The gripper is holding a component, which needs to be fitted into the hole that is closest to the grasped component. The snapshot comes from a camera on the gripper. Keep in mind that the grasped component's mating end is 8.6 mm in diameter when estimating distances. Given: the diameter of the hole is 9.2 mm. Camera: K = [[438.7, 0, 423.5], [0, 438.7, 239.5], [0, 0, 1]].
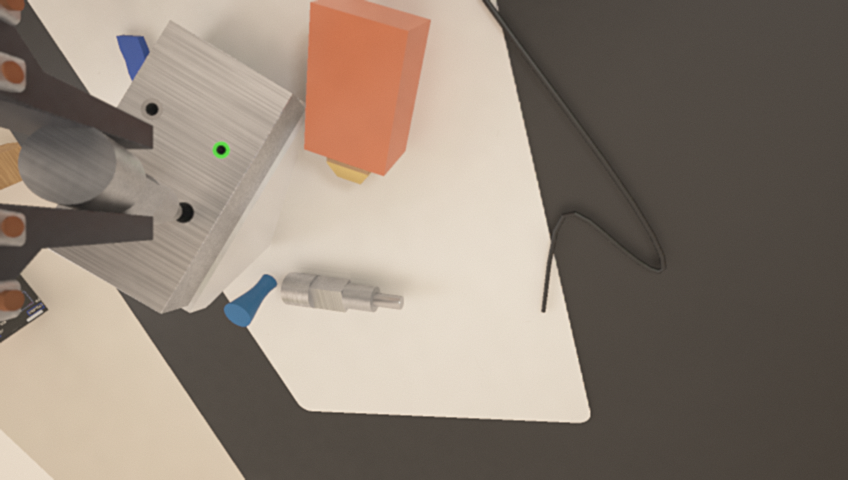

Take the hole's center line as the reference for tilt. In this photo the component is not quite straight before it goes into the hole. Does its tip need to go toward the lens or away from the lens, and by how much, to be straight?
Toward the lens, 10°
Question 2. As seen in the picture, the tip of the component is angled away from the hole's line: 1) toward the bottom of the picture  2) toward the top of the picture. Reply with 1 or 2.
1
